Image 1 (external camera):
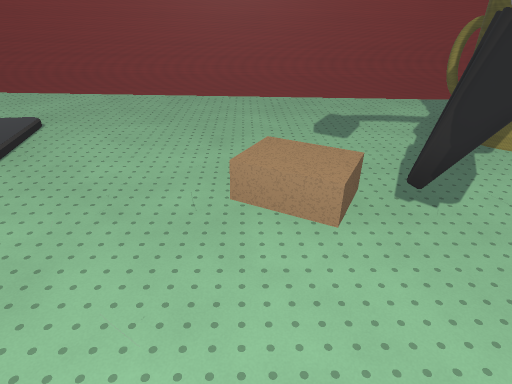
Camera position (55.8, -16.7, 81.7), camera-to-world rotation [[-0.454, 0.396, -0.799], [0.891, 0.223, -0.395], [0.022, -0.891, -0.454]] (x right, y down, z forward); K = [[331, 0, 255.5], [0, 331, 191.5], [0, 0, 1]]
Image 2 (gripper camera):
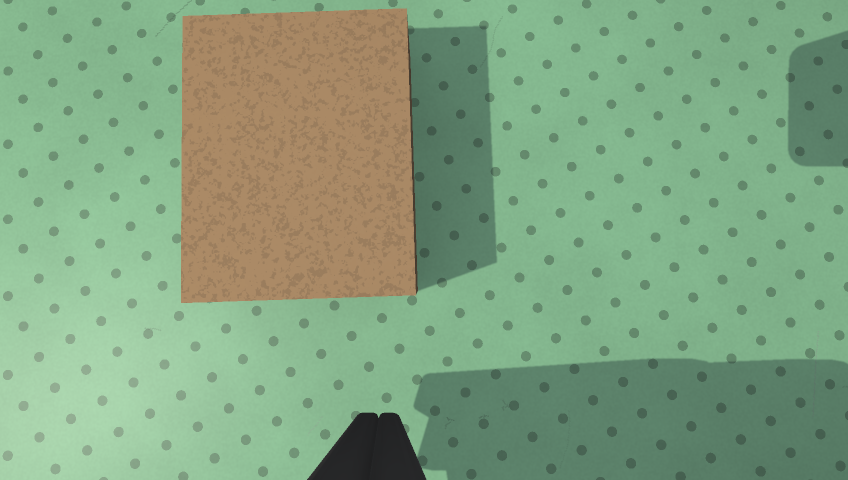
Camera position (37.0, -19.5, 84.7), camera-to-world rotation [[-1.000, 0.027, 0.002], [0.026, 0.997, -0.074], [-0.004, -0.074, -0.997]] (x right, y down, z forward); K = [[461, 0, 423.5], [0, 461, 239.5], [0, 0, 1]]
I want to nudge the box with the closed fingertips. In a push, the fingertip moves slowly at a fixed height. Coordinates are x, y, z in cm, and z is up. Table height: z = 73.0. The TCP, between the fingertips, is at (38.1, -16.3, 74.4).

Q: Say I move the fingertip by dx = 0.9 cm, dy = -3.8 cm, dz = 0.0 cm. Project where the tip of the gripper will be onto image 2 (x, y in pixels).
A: (334, 251)

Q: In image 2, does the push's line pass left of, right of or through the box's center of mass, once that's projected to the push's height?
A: Through it

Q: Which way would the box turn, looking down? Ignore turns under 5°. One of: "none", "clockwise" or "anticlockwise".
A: none

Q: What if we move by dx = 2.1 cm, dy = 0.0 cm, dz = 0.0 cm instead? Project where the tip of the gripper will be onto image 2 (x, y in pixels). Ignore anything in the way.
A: (283, 427)
